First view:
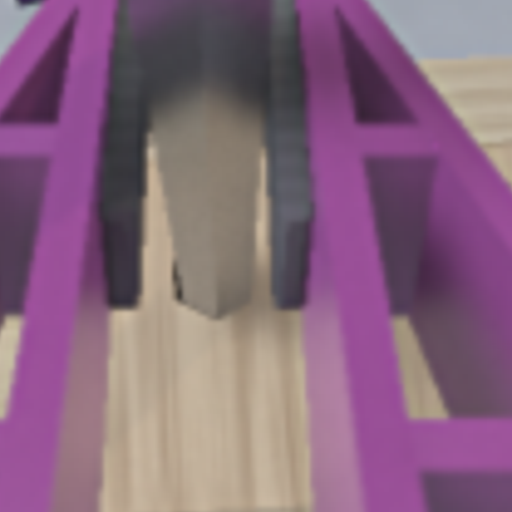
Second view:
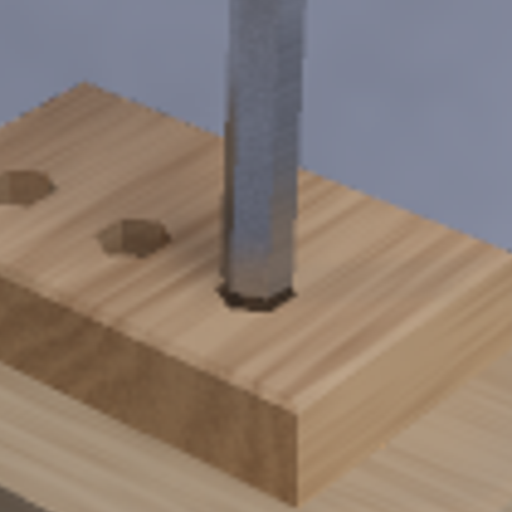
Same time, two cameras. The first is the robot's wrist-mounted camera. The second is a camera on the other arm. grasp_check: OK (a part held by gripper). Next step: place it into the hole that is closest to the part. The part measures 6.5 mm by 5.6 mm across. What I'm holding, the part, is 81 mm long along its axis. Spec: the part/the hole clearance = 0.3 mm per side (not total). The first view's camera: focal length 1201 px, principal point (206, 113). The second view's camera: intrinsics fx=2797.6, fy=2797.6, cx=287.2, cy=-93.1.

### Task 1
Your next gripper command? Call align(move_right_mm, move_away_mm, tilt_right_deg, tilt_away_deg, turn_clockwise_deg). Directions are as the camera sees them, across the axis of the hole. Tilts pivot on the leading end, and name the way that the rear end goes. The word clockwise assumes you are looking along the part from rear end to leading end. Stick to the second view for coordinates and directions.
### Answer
align(-0.1, -0.9, -3, -2, -3)
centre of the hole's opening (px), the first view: (210, 276)
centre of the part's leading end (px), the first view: (217, 283)
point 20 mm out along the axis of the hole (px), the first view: (211, 196)
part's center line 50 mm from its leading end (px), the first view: (204, 45)
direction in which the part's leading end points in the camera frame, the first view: [0.02, 0.35, 0.94]
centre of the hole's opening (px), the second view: (256, 291)
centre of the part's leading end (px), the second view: (256, 283)
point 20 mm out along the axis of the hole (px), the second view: (251, 88)
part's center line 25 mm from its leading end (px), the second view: (266, 23)
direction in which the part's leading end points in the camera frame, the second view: [-0.04, 0.92, 0.39]
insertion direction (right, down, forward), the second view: [0.01, 0.91, 0.42]
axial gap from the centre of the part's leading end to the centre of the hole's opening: 0.3 mm
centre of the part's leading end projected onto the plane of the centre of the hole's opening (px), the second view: (256, 286)
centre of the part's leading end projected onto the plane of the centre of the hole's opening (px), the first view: (217, 284)

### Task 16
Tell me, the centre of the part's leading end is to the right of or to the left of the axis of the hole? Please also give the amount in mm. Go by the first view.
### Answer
right, 0.6 mm

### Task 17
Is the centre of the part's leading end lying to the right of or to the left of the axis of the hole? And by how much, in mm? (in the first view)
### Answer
right, 0.6 mm
